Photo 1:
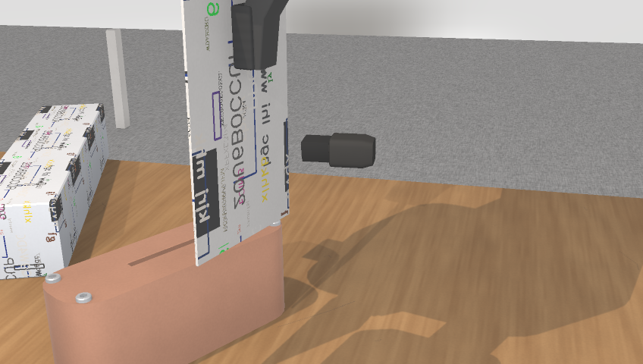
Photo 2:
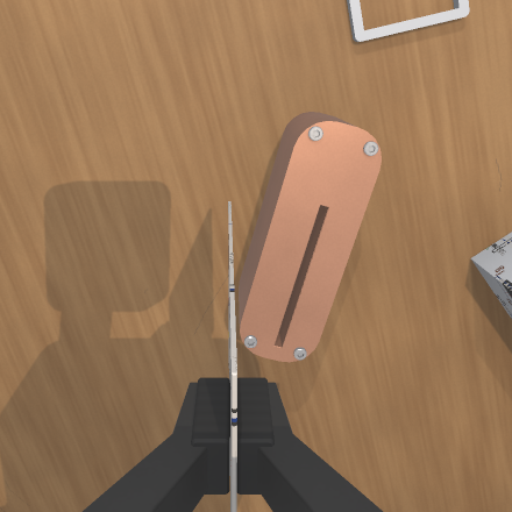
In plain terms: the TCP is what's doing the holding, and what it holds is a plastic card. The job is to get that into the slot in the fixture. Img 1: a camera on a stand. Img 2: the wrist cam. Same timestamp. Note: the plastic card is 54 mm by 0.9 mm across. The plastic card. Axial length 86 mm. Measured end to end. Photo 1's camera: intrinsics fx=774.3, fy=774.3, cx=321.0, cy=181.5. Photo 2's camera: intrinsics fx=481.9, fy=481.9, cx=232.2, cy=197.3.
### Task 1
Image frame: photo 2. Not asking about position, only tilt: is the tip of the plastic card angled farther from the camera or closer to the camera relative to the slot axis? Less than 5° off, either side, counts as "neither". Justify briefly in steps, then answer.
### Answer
Tip at (229, 276)
50 mm back along its center line: (231, 371)
If it were straight, that would be at (228, 363)
The difference has a component of 8.5 px farther from the camera
At about 3.67 px/mm, that's 8.5 / 3.67 = 2.3 mm
Its back end leans asin(2.3 / 50) = 3° that way, so its tip points closer to the camera
Final answer: neither
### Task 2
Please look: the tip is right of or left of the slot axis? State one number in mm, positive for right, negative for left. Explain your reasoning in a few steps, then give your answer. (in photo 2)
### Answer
Tip at (229, 276), slot at (300, 279)
Gap along the axis ≈ 7.4 mm
Pushed straight in, it lands at (229, 268)
Its miss has a component of 67.8 px left
Scale that way ≈ 2.82 px/mm
Offset = 67.8 / 2.82 = 24.0 mm
Final answer: -24.0
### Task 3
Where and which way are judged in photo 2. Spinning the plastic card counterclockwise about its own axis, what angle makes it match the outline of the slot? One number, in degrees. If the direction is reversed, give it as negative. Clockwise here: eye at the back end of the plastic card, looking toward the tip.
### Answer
-15
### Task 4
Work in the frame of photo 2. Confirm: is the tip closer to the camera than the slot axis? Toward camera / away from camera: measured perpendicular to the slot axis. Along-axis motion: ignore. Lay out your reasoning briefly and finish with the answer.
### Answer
Photo 2: tip at (229, 276), slot at (300, 279)
Photo 1: tip at (246, 238), slot at (196, 239)
Let g be the gap along the axis, d the offset away from photo 2's camera, and s the offset to the right in photo 2
s ≈ -24.1 mm
In photo 2 it looks -7.7 mm out along the axis: 0.43 g + 0.89 d + 0.14 s = -7.7
In photo 1 it looks -1.1 mm out along the axis: 0.91 g + 0.35 d + 0.2 s = -1.1
Solving: g = 7.3 mm, d = -8.4 mm
Final answer: Yes
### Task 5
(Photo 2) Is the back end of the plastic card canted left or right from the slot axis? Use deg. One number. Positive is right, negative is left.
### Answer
0
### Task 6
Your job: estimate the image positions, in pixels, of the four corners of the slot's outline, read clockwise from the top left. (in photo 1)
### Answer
(127, 263), (252, 215), (257, 217), (131, 266)
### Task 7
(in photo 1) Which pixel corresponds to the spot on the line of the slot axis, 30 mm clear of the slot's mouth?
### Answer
(190, 160)
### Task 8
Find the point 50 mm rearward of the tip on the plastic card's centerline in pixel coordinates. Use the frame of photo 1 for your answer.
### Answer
(241, 91)
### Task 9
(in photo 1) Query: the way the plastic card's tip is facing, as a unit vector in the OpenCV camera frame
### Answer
[0.00, 0.95, 0.30]
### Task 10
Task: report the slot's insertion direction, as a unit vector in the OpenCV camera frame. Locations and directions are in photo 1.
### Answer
[0.01, 0.94, 0.34]
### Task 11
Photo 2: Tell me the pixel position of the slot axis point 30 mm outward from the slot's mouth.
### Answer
(314, 322)
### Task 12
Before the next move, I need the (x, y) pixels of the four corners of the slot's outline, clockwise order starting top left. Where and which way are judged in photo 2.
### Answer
(320, 205), (328, 207), (282, 347), (274, 345)
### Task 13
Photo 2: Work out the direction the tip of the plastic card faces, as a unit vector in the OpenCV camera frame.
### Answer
[-0.01, -0.30, 0.95]
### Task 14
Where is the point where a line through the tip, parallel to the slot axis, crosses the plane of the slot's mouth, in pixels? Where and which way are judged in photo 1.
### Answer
(247, 257)
